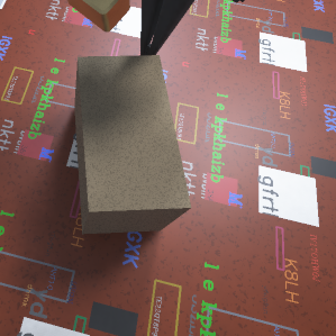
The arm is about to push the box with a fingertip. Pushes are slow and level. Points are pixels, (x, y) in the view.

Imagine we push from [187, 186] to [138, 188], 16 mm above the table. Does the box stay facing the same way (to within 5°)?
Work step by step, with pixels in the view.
In the view, it goes mostly left.
The center of mass is at [120, 146]. Projected to the push's height, it's at [116, 157].
The push's line passes below the center of mass.
Pushing left, below the center of mass, turns it clockwise.
Answer: No
